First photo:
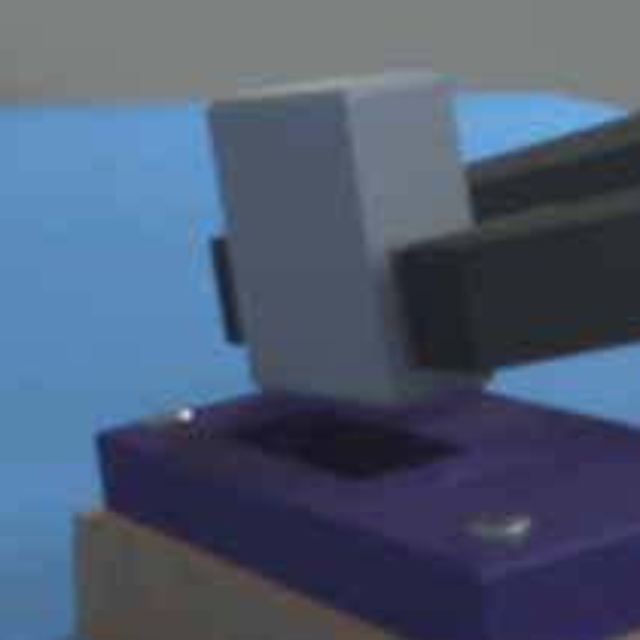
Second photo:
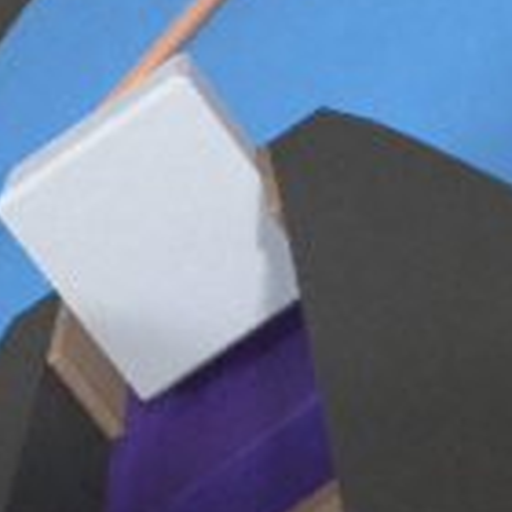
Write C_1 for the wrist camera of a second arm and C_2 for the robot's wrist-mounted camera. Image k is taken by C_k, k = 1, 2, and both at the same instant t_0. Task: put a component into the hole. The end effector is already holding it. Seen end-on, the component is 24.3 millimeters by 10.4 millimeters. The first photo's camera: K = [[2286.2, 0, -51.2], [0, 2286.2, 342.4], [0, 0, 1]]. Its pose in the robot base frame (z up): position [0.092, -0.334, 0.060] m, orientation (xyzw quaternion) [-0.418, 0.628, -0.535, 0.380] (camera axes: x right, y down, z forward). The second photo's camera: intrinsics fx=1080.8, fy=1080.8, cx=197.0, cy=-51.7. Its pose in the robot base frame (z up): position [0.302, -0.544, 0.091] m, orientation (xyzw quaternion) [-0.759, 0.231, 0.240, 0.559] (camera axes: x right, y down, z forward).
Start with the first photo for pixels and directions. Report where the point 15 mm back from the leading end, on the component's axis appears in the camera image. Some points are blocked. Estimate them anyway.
(342, 225)
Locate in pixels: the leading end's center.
(369, 389)
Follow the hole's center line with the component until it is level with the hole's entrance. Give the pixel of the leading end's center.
(374, 432)
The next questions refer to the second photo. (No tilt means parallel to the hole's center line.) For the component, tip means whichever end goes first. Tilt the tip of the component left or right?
Right
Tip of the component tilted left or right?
Left
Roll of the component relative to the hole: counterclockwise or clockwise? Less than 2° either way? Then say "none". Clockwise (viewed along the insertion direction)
none
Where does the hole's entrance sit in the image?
(261, 327)
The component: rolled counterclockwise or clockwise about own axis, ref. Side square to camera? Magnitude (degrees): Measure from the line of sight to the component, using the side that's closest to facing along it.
15° clockwise
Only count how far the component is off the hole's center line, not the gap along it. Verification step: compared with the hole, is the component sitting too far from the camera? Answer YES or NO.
NO
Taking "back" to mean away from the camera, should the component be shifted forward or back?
back
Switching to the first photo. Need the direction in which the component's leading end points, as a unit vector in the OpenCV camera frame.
[0.18, 0.97, 0.13]
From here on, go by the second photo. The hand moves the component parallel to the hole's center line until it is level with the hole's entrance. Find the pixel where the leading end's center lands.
(261, 346)
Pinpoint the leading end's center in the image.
(239, 319)
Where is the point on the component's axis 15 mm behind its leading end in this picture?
(159, 214)
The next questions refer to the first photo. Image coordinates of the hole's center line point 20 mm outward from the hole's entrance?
(308, 222)
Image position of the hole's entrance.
(337, 442)
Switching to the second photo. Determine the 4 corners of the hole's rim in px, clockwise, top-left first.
(175, 365), (344, 239), (358, 286), (172, 422)
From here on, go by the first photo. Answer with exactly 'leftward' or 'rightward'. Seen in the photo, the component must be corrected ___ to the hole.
leftward
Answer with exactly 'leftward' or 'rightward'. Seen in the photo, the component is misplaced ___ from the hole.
rightward
